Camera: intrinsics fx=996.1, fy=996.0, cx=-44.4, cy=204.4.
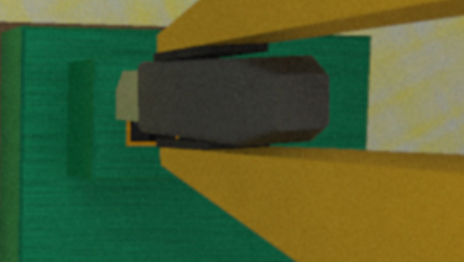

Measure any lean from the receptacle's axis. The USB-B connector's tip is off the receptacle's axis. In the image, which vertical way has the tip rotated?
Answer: Up
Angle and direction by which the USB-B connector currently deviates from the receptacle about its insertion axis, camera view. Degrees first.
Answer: 3.3° counterclockwise
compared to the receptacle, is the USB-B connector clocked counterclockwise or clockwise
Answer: counterclockwise
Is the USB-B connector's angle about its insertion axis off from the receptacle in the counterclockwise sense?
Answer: Yes.
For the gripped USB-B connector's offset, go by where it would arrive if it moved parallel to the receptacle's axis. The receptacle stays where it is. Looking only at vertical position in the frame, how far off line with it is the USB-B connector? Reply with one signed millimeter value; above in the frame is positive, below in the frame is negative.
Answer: +4.2 mm
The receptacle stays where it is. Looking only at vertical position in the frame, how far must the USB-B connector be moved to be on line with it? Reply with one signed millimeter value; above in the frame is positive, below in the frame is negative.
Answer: -4.2 mm
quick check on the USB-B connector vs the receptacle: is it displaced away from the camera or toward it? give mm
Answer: toward the camera, 8.4 mm
